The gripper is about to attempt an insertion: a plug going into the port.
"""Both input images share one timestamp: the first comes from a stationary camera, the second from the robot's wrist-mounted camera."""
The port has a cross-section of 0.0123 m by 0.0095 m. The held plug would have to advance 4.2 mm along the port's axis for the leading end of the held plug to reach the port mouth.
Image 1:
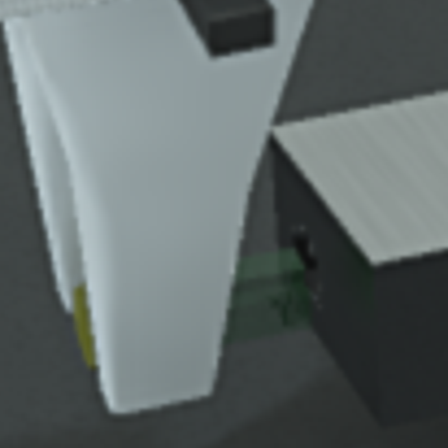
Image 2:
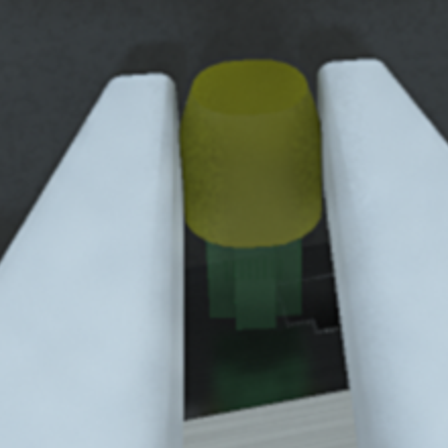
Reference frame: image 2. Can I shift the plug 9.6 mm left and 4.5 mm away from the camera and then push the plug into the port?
No. That move goes the wrong way. Twist the plug 9.8° counterclockwise, as seen from its back end. Shift the plug 9.6 mm right and 4.5 mm away from the camera. Then slide it straight in.
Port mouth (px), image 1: (307, 268)
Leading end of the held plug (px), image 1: (300, 288)
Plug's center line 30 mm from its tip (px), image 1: (106, 323)
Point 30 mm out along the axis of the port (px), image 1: (119, 307)
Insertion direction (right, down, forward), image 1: [0.97, -0.21, 0.14]
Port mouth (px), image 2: (327, 296)
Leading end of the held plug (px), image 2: (254, 299)
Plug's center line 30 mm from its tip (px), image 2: (250, 113)
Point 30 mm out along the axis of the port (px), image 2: (324, 115)
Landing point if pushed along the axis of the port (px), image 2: (256, 322)
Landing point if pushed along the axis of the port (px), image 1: (327, 283)

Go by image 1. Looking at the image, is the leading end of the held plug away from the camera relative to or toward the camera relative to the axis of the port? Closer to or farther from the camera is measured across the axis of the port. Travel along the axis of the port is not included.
Toward

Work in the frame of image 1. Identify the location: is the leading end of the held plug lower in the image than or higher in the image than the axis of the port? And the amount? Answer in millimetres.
Lower, 2.8 mm
